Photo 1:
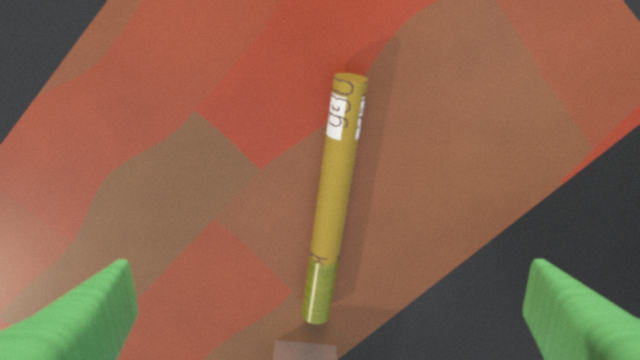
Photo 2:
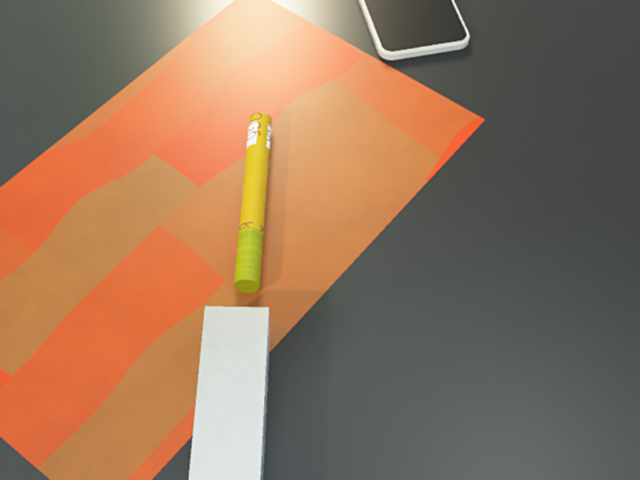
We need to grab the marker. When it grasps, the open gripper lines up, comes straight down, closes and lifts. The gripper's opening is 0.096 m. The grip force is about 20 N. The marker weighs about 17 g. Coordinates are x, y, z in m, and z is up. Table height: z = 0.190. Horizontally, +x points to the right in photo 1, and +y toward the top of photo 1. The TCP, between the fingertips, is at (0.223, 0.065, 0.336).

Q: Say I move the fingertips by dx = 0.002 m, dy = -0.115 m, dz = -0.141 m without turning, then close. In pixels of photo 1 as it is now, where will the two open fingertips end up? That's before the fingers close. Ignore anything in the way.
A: (247, 302) and (414, 302)

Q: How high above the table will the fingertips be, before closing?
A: 0.005 m

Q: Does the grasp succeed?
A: Yes.

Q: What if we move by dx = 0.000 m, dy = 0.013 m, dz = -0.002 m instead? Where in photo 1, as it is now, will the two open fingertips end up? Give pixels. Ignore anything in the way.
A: (129, 236) and (532, 235)

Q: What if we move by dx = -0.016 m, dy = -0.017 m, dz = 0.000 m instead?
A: (83, 340) and (453, 340)

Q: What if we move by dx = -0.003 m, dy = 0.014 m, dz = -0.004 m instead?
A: (119, 231) and (519, 230)

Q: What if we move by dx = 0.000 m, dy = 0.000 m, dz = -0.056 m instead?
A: (189, 189) and (472, 188)
